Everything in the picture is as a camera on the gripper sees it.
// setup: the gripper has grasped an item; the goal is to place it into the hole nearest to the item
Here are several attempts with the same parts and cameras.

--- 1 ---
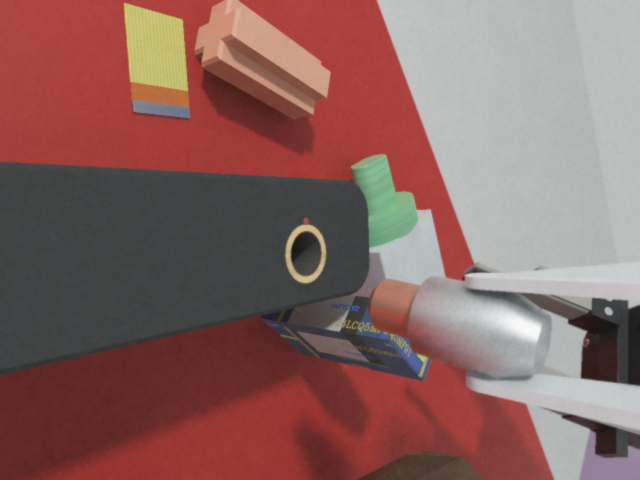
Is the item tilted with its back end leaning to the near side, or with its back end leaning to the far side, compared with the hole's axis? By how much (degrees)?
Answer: 4 deg to the far side

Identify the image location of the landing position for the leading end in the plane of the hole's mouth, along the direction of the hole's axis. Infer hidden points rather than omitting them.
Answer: [298, 294]

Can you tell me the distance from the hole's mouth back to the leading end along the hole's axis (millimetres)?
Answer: 28.2

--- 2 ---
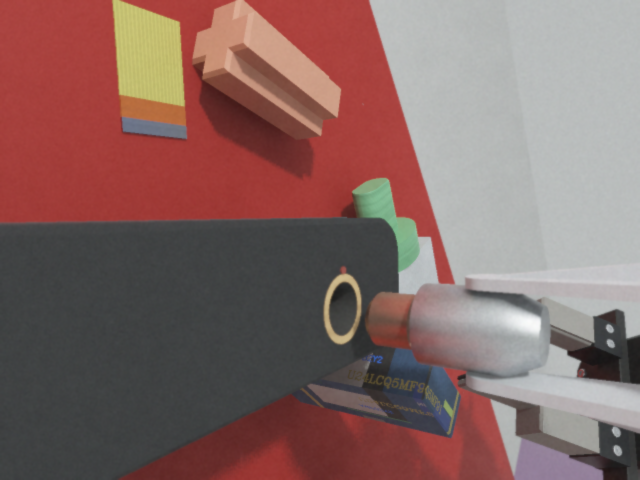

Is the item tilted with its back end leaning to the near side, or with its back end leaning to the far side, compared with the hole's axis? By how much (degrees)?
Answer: 0 deg

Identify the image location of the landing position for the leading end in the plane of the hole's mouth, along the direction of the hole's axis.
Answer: [354, 315]

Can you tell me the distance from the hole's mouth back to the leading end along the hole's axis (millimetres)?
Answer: 5.9

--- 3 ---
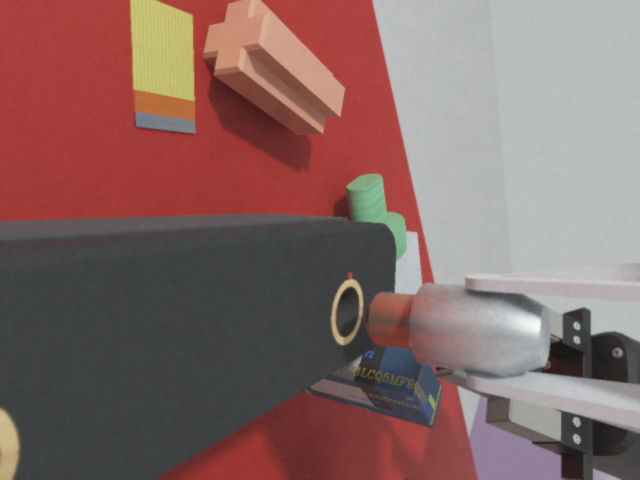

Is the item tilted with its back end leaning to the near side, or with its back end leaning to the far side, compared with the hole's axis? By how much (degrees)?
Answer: 4 deg to the near side

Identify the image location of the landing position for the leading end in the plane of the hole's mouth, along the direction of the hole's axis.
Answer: [344, 312]

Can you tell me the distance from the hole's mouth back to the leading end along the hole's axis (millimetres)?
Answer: 8.5

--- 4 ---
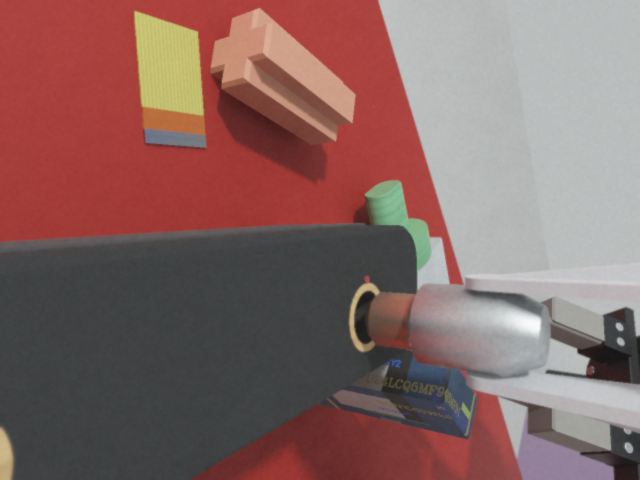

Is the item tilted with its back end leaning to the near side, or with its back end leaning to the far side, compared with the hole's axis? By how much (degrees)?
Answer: 0 deg

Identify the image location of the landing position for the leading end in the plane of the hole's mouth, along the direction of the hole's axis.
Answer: [367, 317]

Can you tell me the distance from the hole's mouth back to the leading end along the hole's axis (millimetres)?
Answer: 2.0

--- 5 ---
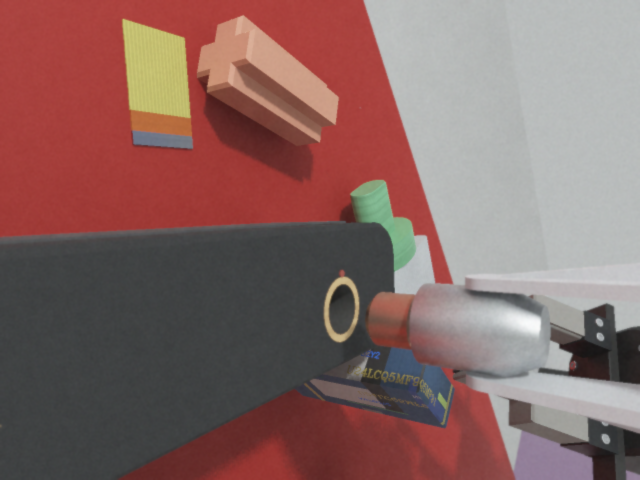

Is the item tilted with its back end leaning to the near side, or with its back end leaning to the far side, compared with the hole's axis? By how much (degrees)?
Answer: 0 deg

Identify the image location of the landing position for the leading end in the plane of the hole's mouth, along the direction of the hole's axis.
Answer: [337, 314]

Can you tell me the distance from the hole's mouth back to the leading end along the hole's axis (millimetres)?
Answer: 11.1

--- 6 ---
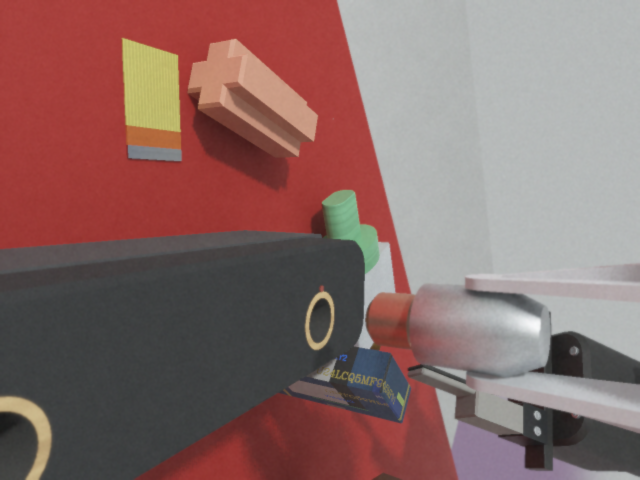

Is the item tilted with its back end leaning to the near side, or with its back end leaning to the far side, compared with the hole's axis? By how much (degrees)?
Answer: 6 deg to the near side

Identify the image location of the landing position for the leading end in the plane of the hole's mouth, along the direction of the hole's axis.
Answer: [297, 307]

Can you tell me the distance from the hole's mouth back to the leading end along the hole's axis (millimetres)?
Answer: 23.0

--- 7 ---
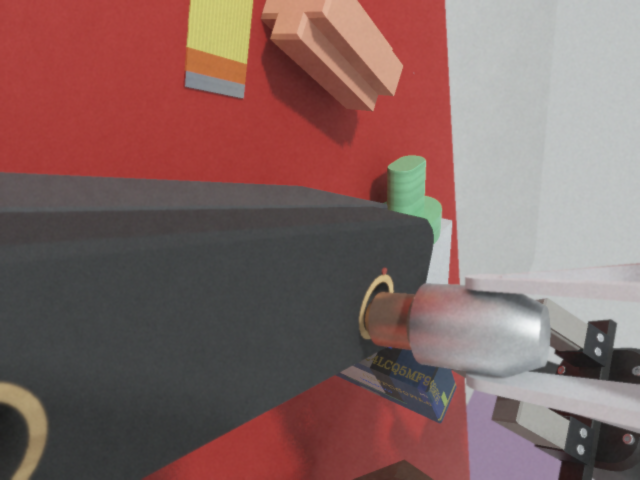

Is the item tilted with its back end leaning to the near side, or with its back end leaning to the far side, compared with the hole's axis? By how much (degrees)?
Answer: 5 deg to the near side

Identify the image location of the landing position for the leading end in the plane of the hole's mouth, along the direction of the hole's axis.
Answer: [369, 316]

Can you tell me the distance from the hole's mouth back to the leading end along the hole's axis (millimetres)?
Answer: 1.4

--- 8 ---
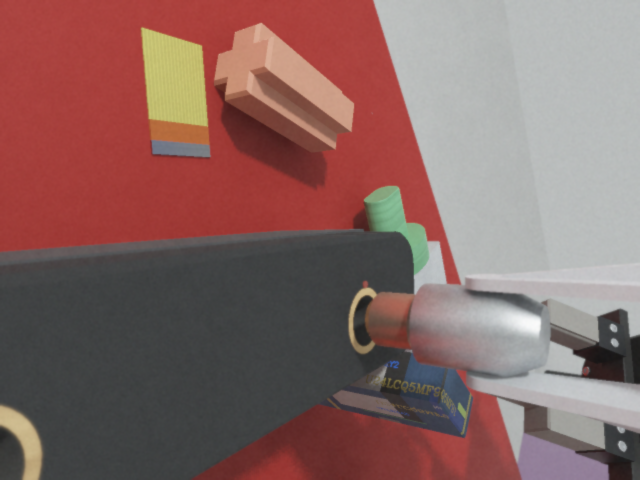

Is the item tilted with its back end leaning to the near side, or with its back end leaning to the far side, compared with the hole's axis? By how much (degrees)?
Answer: 0 deg

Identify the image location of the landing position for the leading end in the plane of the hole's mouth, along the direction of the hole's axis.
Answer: [357, 316]

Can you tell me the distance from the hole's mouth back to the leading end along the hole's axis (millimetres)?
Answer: 5.1
